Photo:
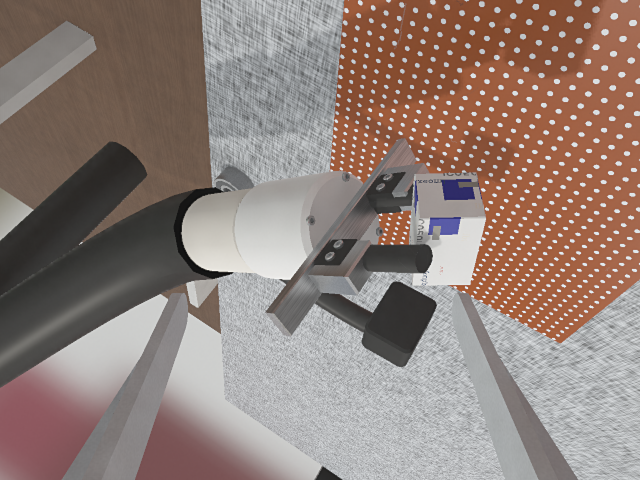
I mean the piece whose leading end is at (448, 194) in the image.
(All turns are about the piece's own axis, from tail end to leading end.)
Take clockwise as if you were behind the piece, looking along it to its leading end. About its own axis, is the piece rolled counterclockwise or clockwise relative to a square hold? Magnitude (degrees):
Clockwise, 29°

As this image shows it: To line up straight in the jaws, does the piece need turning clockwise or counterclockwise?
Clockwise
